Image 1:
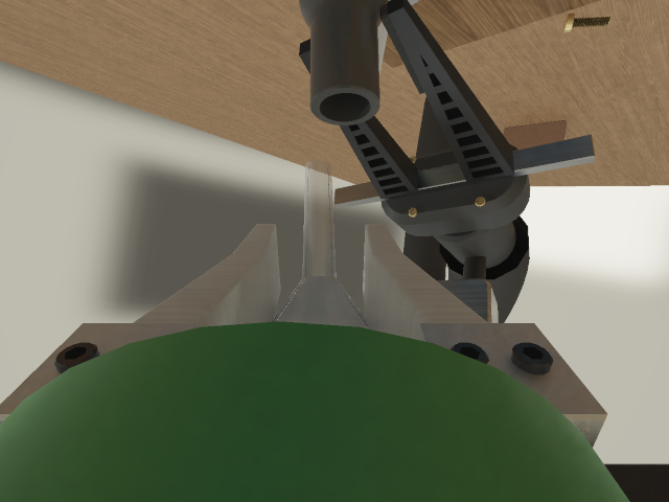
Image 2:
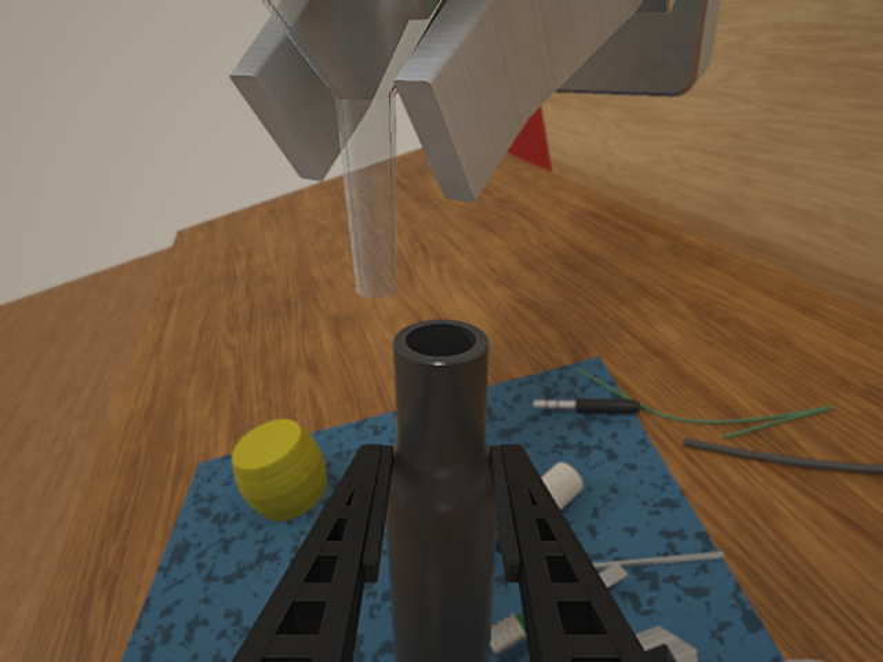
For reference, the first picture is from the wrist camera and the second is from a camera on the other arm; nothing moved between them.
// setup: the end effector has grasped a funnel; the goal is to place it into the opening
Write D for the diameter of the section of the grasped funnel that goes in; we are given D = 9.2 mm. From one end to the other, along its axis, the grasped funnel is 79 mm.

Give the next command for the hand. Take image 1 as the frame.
Shift the funnel 7 mm right and 9 mm toward the camera. Then push it straight in.
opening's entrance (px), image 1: (345, 108)
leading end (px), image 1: (318, 165)
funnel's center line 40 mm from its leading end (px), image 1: (319, 306)
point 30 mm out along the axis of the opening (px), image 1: (346, 216)
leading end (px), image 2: (377, 290)
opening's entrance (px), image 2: (440, 339)
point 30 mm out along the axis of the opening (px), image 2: (440, 183)
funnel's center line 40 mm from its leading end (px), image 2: (361, 39)
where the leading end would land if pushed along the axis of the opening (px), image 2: (381, 349)
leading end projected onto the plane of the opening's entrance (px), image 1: (318, 126)
